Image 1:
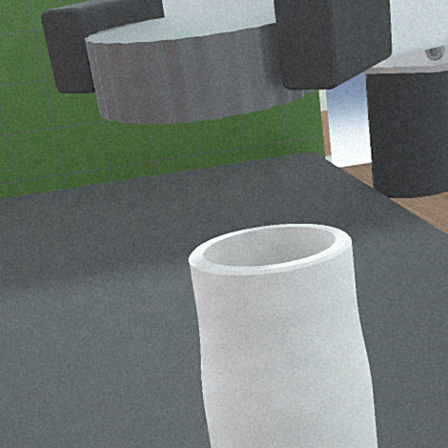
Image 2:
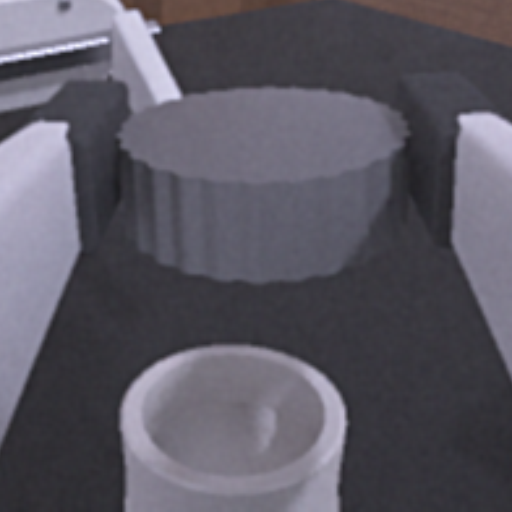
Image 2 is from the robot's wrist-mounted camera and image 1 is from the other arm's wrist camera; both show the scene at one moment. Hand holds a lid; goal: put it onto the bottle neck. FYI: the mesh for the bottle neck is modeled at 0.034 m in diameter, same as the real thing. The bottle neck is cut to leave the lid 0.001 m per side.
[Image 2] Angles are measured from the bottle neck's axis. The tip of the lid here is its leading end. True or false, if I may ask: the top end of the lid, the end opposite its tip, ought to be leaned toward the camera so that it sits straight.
True

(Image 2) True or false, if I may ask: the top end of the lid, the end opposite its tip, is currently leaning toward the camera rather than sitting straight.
False

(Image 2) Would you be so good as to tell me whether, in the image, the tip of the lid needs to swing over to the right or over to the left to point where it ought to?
It needs to swing 3° over to the left.

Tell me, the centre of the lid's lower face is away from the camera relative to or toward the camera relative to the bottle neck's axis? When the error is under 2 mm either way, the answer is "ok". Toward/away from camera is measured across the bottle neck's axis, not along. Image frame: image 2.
Away

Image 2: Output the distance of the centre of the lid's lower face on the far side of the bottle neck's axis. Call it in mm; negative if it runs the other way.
9.5

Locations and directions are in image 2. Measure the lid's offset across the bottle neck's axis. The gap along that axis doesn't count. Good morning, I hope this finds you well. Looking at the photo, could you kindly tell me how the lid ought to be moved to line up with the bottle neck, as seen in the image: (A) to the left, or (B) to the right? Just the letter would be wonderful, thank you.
A

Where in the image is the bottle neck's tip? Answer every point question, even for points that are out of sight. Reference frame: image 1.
(269, 245)

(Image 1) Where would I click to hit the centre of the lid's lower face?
(207, 96)

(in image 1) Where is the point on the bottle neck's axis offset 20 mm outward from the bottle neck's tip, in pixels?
(257, 149)

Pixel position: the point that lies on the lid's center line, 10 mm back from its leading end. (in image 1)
(199, 41)

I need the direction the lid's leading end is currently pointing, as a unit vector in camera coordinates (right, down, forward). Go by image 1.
[0.12, 0.90, 0.41]

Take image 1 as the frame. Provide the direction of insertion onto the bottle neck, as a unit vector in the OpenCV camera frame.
[0.12, 0.94, 0.32]

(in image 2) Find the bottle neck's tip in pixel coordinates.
(233, 410)

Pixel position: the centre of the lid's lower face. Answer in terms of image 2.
(265, 212)

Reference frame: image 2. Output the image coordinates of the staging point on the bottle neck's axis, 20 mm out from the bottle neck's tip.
(235, 315)

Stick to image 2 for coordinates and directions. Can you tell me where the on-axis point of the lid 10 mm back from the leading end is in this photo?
(263, 148)

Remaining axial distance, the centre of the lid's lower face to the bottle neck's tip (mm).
32.0 mm

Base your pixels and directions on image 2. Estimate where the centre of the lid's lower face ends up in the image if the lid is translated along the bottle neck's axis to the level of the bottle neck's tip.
(258, 372)

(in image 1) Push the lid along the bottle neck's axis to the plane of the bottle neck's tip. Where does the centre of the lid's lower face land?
(230, 258)

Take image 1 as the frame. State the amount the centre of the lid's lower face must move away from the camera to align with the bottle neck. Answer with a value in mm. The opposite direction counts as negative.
6.1

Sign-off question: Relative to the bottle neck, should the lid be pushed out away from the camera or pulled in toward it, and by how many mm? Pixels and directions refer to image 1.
Out away from the camera, 6.1 mm

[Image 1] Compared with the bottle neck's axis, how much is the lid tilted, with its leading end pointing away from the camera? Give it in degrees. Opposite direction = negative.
6

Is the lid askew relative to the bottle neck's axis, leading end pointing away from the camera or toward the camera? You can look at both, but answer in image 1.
Away
